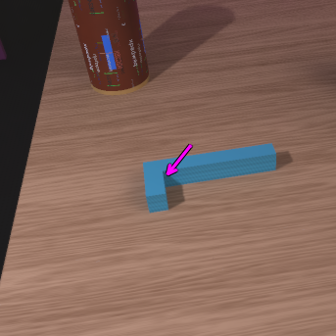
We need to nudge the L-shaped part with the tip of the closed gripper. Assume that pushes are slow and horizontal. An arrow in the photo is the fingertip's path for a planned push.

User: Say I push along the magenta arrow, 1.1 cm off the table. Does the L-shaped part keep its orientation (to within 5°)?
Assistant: No.
